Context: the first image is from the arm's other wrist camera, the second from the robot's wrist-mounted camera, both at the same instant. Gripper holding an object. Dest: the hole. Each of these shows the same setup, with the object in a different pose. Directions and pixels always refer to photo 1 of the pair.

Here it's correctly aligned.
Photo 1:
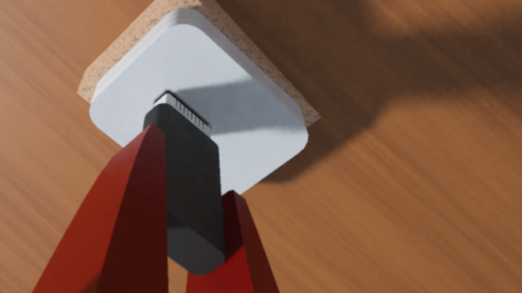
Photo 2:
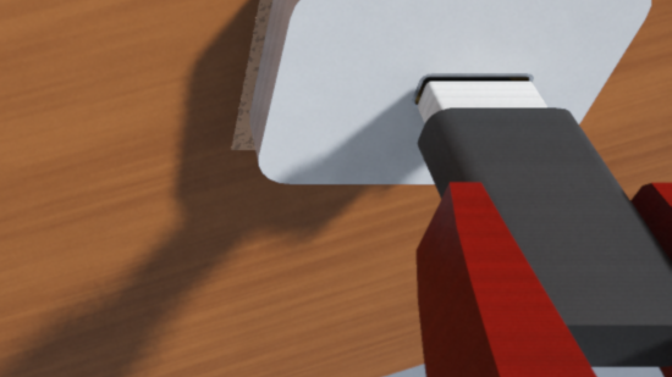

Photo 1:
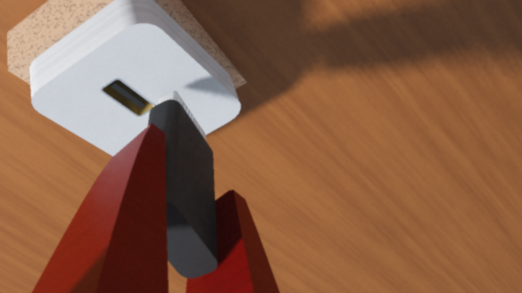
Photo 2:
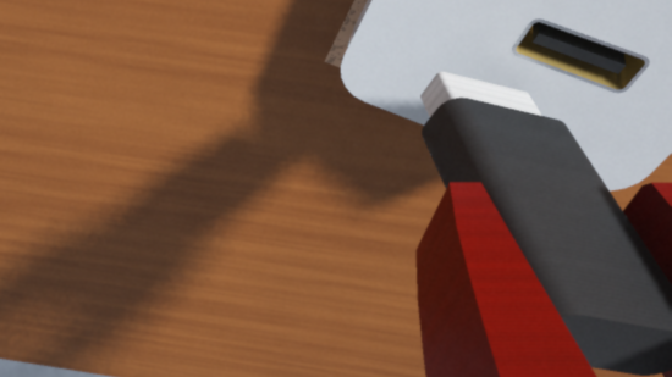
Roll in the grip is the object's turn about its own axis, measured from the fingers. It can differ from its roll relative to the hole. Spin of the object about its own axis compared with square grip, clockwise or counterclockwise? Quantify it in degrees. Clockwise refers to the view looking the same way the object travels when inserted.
15 degrees clockwise
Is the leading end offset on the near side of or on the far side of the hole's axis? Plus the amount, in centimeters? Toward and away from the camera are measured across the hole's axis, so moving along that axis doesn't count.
0.6 cm to the far side
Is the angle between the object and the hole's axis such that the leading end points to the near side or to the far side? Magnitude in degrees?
22 degrees to the far side
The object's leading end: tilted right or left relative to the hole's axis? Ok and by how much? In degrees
11 degrees right
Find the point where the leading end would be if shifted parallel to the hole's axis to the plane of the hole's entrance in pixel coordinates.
(178,100)
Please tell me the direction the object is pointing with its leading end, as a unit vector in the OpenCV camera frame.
[0.08, -0.52, 0.85]
